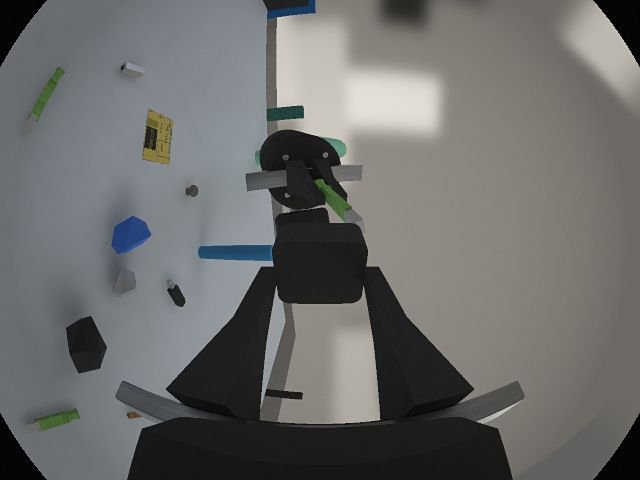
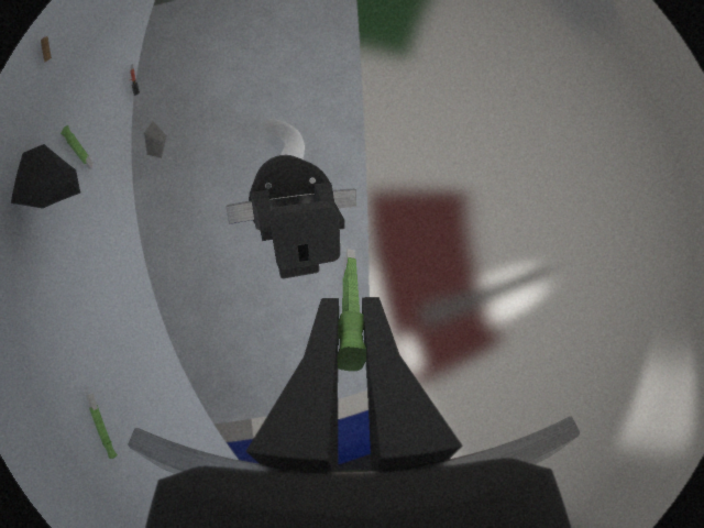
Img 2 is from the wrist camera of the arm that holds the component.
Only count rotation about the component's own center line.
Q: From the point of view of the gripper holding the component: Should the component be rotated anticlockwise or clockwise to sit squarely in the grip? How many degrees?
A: Anticlockwise, 14.5 degrees

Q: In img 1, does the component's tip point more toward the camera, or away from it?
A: Toward
